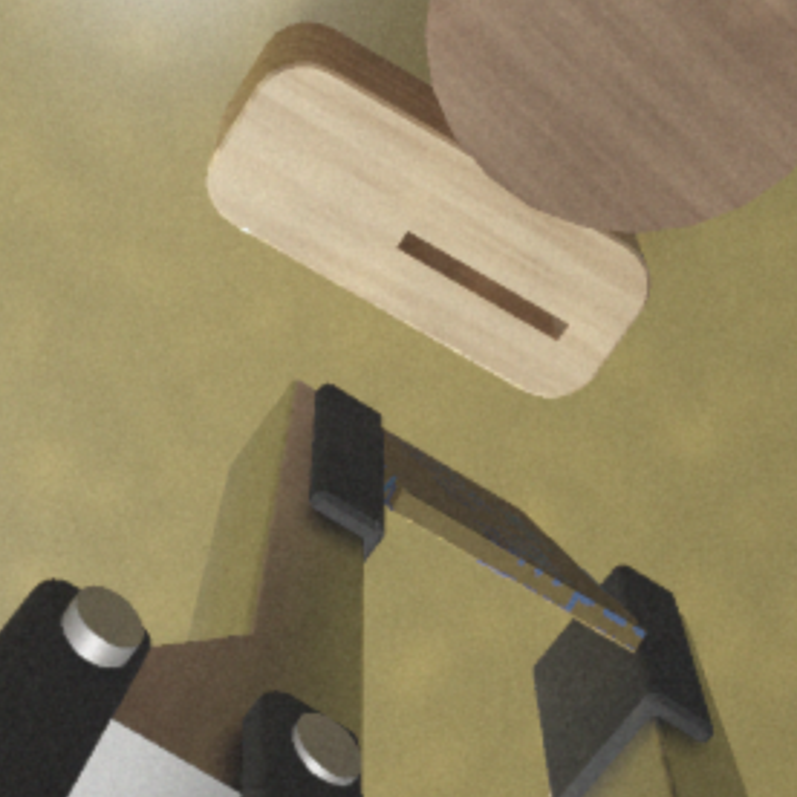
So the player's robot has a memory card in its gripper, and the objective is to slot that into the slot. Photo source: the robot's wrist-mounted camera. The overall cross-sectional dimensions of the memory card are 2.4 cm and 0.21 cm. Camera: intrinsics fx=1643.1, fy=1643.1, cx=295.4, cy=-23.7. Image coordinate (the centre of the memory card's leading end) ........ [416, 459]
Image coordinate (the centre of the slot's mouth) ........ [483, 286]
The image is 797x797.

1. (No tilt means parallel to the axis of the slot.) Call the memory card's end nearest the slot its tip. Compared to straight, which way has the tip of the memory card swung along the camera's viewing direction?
Away from the camera
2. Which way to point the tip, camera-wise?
Toward the camera.
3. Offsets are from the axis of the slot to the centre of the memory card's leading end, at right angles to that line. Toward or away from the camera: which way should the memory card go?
Away from the camera
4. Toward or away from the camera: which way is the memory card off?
Toward the camera
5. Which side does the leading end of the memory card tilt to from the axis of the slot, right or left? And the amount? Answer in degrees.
Left, 15°
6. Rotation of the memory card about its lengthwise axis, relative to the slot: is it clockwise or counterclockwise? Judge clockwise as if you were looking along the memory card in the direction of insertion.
Clockwise
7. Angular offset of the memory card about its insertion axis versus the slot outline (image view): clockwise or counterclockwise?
clockwise
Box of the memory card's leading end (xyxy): [309, 390, 520, 527]
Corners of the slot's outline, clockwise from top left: [407, 230], [570, 324], [557, 341], [395, 248]
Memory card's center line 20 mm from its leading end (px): [476, 524]
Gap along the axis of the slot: 51.0 mm
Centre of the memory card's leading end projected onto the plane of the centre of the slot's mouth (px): [404, 247]
